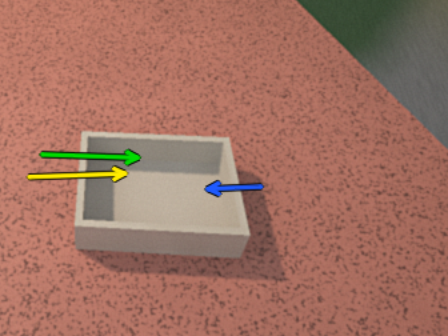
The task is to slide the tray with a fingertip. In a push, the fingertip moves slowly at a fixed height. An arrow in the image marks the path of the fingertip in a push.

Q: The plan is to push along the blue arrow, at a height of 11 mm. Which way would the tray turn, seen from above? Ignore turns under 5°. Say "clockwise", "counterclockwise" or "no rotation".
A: no rotation
